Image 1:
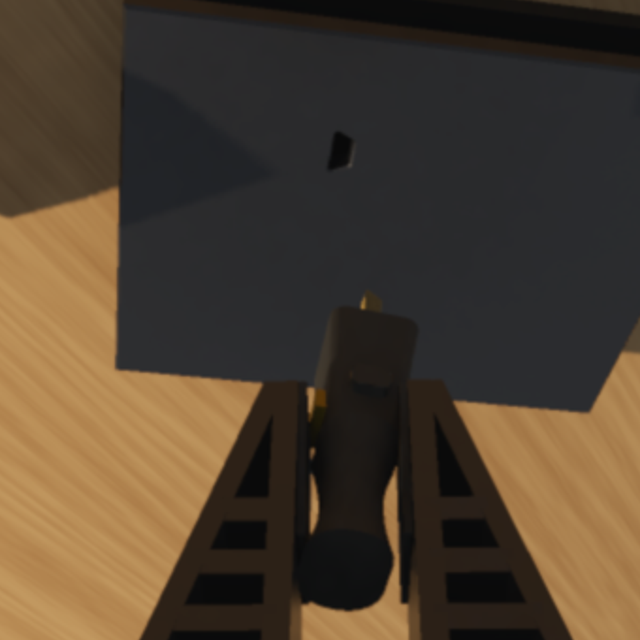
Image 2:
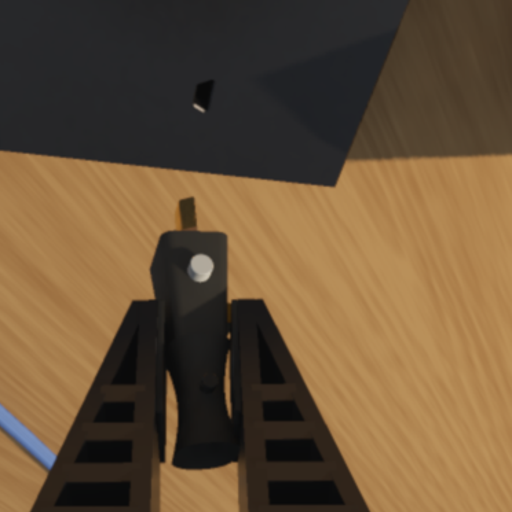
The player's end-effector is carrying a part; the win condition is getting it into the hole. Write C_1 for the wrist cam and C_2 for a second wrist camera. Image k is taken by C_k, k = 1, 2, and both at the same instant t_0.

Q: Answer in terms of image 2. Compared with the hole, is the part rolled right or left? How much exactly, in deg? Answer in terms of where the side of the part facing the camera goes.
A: 2° right
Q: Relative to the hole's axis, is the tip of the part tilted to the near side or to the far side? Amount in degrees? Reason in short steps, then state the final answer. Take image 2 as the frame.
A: If it were straight, the part would be seen about 47° from end-on
It's seen about 58° from end-on
Its tail end leans 58 - 47 = 11° to the far side, so its tip points to the near side
=> 11° to the near side
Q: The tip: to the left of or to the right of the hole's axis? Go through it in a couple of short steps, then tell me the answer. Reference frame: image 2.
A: Tip at (183, 207), hole at (203, 95)
Gap along the axis ≈ 24.5 mm
Pushed straight in, it lands at (183, 92)
Its miss has a component of 19.4 px left
Scale that way ≈ 6.28 px/mm
Offset = 19.4 / 6.28 = 3.1 mm
=> Left
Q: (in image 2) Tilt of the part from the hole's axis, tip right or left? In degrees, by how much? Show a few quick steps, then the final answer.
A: Tip at (183, 207)
30 mm back along its center line: (200, 400)
If it were straight, that would be at (183, 381)
The difference has a component of 17.7 px right
At about 7.7 px/mm, that's 17.7 / 7.7 = 2.3 mm
Its tail end leans asin(2.3 / 30) = 4° that way, so its tip points left
=> 4° left
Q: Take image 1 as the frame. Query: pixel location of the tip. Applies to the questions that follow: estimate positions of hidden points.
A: (369, 310)
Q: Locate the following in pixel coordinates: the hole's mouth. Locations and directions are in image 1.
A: (341, 153)
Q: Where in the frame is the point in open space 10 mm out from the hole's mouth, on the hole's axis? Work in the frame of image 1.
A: (342, 212)
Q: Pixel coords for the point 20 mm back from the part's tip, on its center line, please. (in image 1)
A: (357, 435)
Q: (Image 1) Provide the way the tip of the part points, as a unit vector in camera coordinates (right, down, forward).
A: [0.08, -0.71, 0.70]
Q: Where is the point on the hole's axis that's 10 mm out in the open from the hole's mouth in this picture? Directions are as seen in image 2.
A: (203, 139)
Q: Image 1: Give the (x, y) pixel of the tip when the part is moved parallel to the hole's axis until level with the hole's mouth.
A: (367, 156)
